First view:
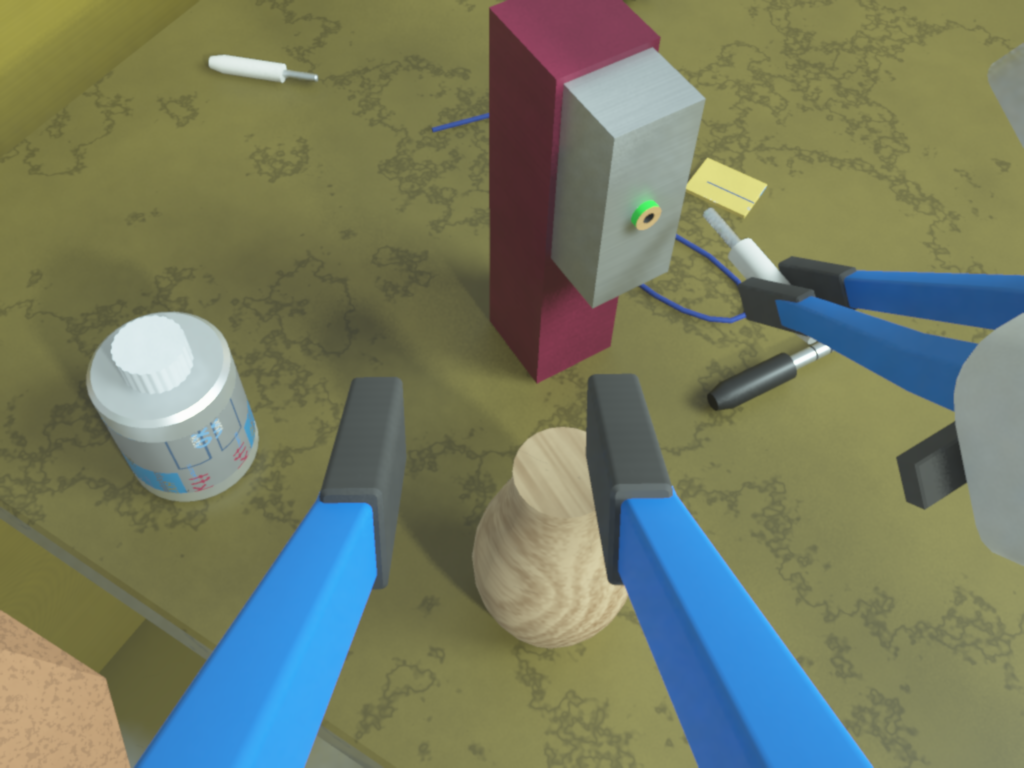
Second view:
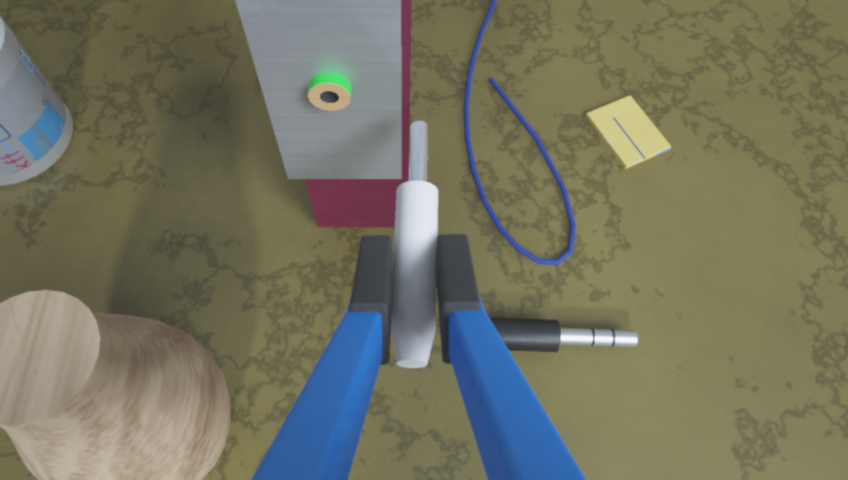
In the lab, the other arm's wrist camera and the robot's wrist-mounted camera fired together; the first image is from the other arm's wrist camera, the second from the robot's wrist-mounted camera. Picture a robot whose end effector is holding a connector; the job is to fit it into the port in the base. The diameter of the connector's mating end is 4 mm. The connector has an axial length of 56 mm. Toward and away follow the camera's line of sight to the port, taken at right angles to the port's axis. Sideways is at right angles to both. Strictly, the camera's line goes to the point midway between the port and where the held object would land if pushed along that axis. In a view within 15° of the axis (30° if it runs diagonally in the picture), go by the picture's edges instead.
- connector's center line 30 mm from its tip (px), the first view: (762, 275)
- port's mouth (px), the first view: (648, 218)

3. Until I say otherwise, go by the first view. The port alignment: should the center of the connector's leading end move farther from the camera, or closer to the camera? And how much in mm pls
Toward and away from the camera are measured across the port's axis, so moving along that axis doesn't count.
closer, 14.8 mm
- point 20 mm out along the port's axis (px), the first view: (686, 260)
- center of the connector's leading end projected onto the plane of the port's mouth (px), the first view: (698, 202)
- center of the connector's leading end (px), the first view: (707, 211)
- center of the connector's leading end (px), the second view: (419, 124)
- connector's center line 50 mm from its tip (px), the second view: (412, 331)

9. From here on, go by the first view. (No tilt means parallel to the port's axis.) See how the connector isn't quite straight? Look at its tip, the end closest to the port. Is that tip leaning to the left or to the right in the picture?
Right

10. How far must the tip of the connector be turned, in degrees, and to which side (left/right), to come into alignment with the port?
2.3 degrees, left
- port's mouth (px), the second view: (329, 97)
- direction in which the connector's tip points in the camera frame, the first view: [-0.49, -0.74, 0.47]
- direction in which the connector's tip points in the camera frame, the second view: [0.02, -0.90, 0.44]
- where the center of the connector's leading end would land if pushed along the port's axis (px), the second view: (419, 108)
